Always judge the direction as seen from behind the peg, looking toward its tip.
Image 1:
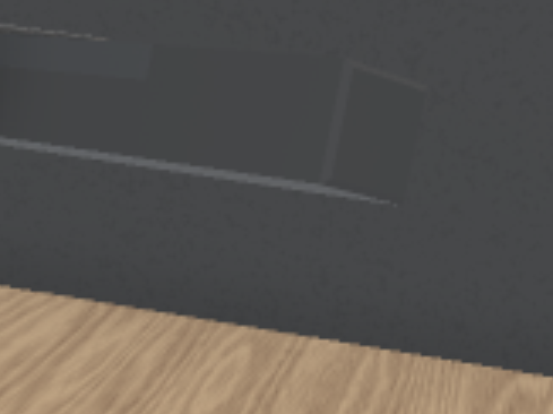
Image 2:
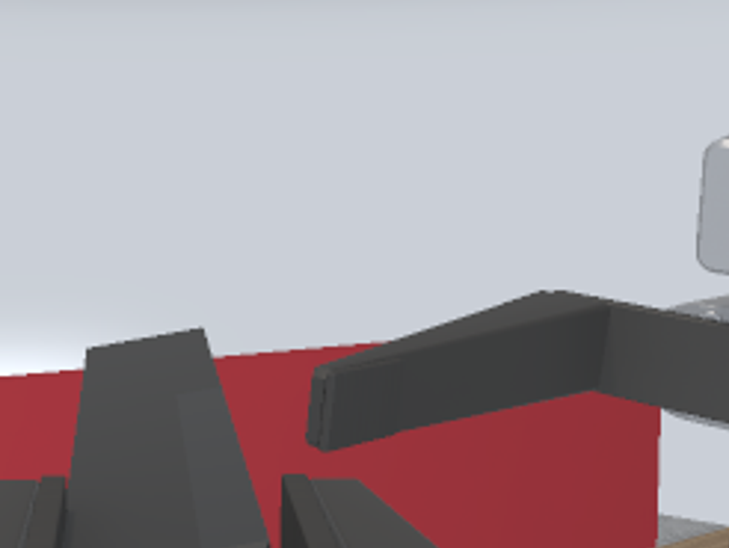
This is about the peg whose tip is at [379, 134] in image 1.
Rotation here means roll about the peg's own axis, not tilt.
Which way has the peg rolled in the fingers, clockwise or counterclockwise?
counterclockwise

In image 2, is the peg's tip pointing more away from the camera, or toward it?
away

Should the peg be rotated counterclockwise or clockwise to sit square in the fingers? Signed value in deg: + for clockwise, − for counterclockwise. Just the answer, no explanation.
+10
